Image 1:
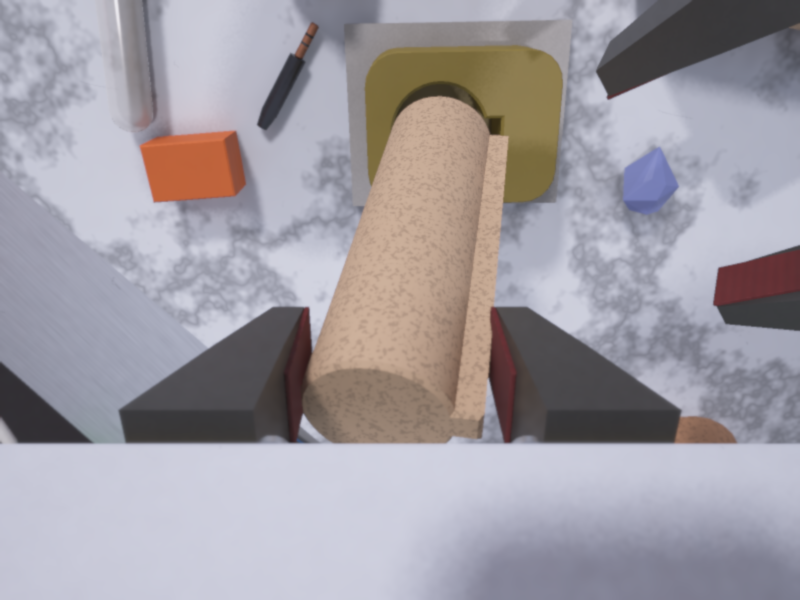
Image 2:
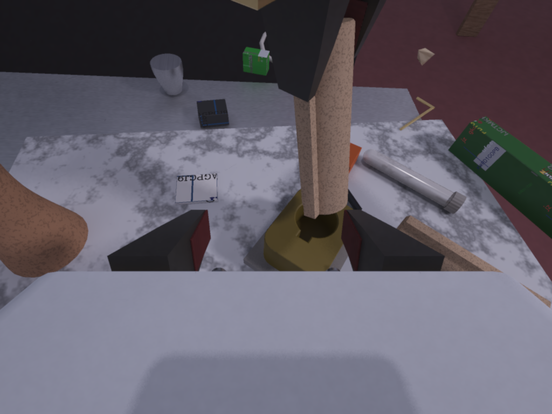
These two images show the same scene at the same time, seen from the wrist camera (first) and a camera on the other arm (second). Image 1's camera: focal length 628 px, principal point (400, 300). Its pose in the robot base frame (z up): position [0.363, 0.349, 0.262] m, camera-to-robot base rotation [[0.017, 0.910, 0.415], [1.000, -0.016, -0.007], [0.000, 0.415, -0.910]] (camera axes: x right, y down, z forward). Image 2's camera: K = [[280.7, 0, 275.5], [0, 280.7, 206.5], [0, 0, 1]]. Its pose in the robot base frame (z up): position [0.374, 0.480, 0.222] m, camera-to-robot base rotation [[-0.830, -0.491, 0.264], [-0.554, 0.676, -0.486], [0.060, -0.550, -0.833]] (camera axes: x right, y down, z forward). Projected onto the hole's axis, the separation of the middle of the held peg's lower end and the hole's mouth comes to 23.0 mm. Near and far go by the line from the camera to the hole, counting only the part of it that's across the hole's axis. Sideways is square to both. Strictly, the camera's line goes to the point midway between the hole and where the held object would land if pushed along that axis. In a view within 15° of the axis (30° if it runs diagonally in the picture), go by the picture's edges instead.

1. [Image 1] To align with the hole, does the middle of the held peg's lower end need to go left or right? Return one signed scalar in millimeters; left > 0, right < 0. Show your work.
Tip at (440, 142), hole at (439, 133)
Gap along the axis ≈ 23.0 mm
Pushed straight in, it lands at (436, 130)
Its miss has a component of 3.1 px left
Scale that way ≈ 2.85 px/mm
Offset = 3.1 / 2.85 = 1.1 mm
Answer: -1.1
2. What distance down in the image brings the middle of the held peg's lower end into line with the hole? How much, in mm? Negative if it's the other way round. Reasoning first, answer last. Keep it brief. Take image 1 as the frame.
Tip at (440, 142), hole at (439, 133)
Gap along the axis ≈ 23.0 mm
Pushed straight in, it lands at (436, 130)
Its miss has a component of 2.9 px up in the image
Scale that way ≈ 2.91 px/mm
Offset = 2.9 / 2.91 = 1.0 mm
Answer: 1.0
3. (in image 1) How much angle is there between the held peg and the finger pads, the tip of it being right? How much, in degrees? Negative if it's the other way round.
9
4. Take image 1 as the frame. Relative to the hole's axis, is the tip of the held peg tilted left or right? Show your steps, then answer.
Tip at (440, 142)
50 mm back along its center line: (417, 239)
If it were straight, that would be at (452, 180)
The difference has a component of 32.6 px left
At about 3.95 px/mm, that's 32.6 / 3.95 = 8.3 mm
Its rear end leans asin(8.3 / 50) = 10° that way, so its tip points right
Answer: Right
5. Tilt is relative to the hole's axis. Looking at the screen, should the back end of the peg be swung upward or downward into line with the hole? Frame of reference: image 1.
upward
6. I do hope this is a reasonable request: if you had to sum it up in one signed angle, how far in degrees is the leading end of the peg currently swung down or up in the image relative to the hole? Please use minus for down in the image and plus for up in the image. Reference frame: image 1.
+19°
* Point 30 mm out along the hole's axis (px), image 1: (445, 150)
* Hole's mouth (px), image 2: (316, 218)
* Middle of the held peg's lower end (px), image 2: (324, 201)
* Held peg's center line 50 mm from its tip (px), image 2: (323, 134)
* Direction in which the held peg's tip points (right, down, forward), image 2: [0.12, 0.79, 0.61]
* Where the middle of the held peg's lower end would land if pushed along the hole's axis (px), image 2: (318, 218)
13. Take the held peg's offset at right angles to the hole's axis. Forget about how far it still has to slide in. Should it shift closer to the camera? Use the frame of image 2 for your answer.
Yes
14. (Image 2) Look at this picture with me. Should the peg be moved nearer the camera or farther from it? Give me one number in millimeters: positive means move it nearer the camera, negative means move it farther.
+0.8 mm
